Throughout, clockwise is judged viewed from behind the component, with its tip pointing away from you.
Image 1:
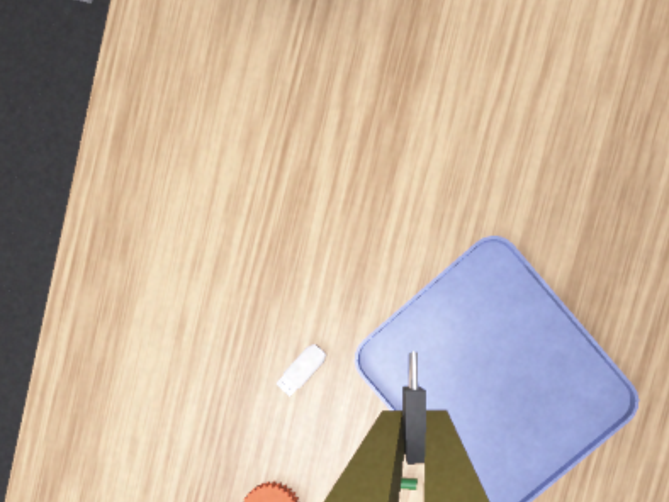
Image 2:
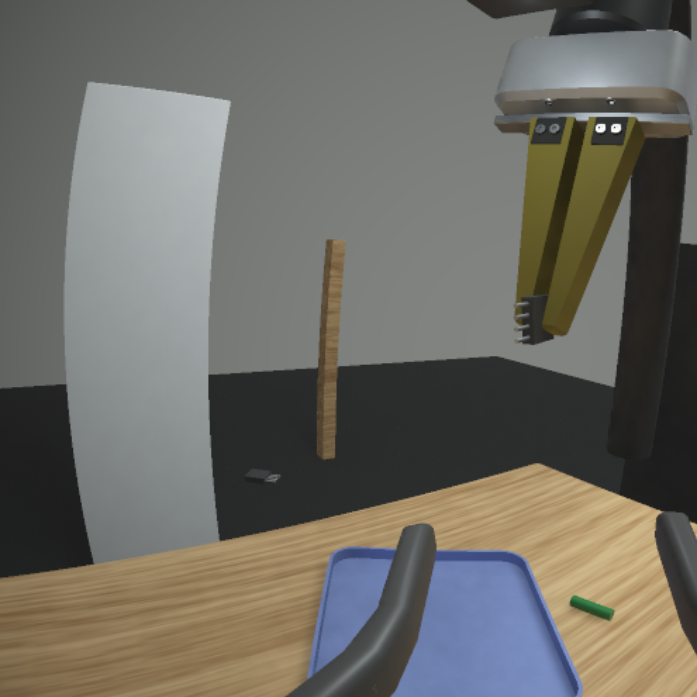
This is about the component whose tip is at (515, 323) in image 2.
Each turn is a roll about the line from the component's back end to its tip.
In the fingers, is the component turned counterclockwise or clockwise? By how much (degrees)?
clockwise, 6.9°
